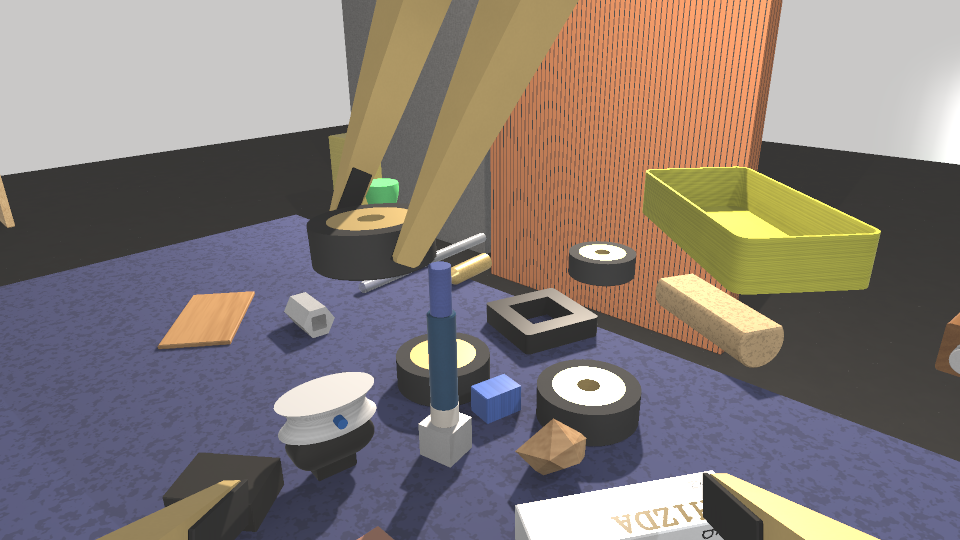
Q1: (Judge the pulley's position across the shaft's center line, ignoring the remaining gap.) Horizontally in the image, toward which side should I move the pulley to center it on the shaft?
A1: The right.

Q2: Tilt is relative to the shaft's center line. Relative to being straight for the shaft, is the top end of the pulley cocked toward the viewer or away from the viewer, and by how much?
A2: Away from the viewer, 2.7°

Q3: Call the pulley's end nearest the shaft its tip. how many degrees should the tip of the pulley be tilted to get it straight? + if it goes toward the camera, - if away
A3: -2.7°

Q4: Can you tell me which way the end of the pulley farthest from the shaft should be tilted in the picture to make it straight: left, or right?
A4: Right

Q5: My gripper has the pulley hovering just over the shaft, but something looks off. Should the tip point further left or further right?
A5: Further left.

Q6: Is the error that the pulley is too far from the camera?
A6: Yes
